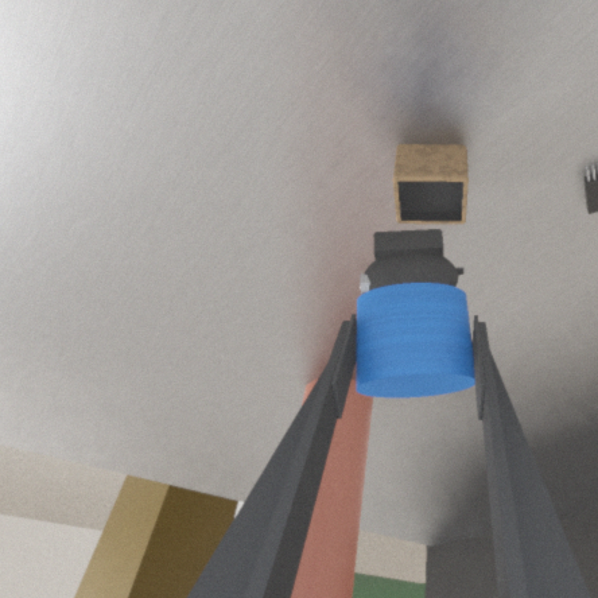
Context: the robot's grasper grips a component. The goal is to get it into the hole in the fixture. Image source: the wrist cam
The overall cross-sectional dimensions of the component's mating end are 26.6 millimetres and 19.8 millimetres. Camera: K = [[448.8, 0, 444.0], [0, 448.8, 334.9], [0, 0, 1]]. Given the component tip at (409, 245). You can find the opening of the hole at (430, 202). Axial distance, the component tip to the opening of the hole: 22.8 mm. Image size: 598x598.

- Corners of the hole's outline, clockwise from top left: (397, 180), (463, 181), (461, 221), (400, 220)
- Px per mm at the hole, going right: 2.3
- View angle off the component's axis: 51°
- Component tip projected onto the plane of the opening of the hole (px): (411, 210)
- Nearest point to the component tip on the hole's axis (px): (429, 237)
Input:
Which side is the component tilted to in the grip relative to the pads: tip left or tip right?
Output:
Left
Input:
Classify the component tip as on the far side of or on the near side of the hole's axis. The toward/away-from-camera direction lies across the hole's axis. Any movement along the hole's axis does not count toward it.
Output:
Far side
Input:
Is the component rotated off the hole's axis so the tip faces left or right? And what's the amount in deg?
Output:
Left, 6°
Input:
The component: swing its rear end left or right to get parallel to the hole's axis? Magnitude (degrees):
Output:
Left, 6°
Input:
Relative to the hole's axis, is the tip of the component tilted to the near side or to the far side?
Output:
Near side
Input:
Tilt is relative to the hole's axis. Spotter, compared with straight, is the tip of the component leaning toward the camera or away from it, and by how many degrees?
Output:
Toward the camera, 9°
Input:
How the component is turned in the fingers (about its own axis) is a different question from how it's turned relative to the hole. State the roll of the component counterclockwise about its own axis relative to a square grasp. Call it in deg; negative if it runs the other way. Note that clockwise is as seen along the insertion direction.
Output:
0
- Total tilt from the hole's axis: 11°
